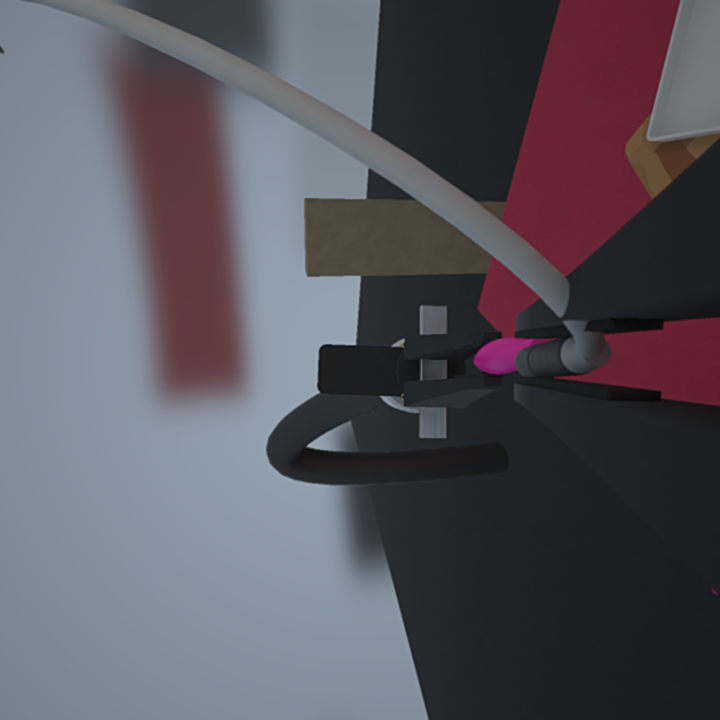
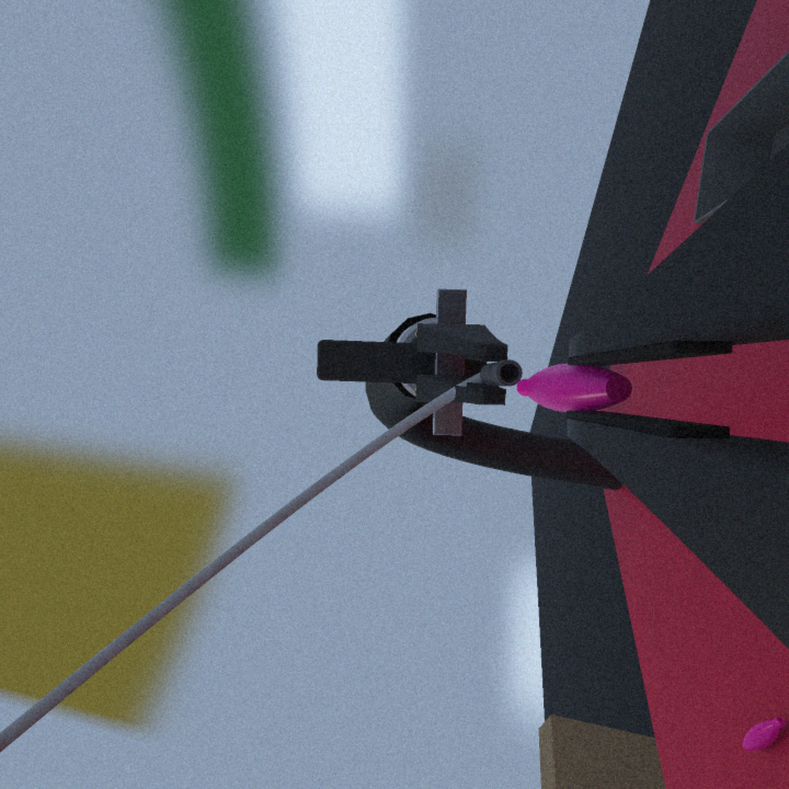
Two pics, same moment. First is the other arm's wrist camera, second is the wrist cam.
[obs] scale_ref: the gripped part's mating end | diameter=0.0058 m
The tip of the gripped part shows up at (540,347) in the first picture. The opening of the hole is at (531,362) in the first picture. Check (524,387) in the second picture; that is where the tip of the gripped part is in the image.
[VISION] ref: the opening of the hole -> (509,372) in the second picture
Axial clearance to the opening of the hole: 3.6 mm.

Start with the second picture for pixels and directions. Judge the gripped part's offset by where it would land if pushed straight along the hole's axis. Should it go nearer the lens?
Yes
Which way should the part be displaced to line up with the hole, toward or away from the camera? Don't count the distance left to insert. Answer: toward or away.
toward
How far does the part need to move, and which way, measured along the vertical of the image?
5.0 mm toward the top
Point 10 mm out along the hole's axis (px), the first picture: (516,364)
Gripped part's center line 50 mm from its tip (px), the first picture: (484,360)
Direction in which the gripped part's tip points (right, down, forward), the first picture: [0.00, -0.08, -1.00]
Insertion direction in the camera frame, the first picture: [0.00, -0.08, -1.00]
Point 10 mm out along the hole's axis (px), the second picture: (519,372)
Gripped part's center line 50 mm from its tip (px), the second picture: (604,388)
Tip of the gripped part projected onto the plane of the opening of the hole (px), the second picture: (521,387)
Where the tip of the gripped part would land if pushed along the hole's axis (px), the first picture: (546,345)
